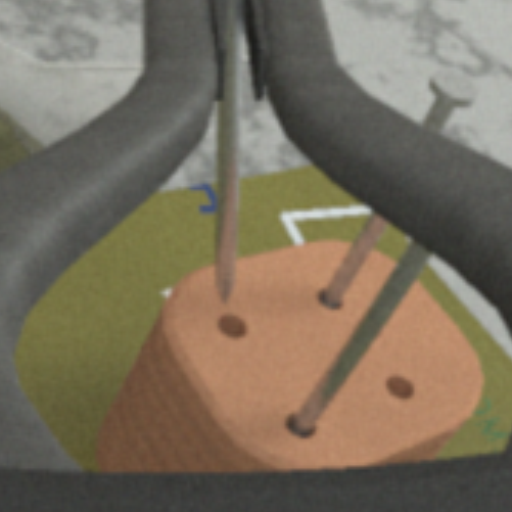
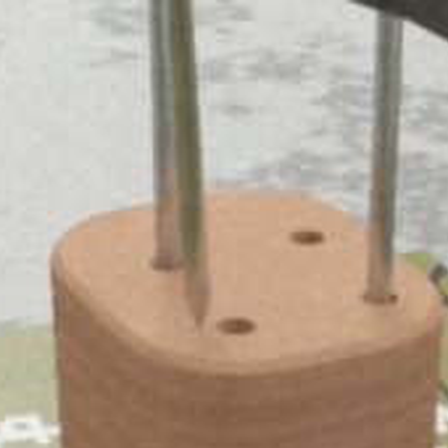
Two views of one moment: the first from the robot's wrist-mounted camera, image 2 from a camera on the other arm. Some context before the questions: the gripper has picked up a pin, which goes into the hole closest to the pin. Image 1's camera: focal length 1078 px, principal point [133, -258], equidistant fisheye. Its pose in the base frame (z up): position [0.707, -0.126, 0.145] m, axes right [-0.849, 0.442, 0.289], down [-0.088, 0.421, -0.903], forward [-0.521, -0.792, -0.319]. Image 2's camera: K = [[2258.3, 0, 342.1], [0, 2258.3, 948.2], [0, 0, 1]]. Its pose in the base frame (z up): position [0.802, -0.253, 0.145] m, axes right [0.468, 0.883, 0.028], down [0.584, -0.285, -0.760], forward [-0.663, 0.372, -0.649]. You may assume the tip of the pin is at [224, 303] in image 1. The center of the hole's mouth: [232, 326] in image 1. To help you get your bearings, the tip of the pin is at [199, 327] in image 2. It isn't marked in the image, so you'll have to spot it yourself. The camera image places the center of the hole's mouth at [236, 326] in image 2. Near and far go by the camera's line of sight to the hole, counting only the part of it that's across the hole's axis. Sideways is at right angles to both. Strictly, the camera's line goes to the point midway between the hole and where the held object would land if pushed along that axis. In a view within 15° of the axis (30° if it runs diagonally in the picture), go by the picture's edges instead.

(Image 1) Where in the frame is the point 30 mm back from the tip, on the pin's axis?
[229, 83]

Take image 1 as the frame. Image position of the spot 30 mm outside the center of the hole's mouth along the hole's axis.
[345, 119]

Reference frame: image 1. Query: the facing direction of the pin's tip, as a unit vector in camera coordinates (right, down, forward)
[0.03, 0.95, 0.31]

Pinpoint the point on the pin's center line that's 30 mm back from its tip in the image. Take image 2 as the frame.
[178, 18]

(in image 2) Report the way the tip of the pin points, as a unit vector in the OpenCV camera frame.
[0.00, 0.51, 0.86]

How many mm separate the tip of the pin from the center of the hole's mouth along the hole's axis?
0 mm

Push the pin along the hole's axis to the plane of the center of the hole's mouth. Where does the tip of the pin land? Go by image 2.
[200, 329]

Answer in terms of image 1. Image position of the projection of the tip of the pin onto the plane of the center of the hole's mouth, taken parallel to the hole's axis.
[223, 304]

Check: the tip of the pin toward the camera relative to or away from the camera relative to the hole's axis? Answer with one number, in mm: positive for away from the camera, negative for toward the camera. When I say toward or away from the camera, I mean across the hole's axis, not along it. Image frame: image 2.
-1

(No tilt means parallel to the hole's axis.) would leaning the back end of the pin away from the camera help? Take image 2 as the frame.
yes

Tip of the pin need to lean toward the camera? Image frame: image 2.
Yes

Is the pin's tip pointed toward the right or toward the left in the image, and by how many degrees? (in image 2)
Toward the right, 2.2°

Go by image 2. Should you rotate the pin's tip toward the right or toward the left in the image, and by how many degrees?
Toward the left, 2.2°

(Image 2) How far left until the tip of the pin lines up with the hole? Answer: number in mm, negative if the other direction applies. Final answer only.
-3

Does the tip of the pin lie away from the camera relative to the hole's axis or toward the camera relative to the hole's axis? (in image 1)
Away

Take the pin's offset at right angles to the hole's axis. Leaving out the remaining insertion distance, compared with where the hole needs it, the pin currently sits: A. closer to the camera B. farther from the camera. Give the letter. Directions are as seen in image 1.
B
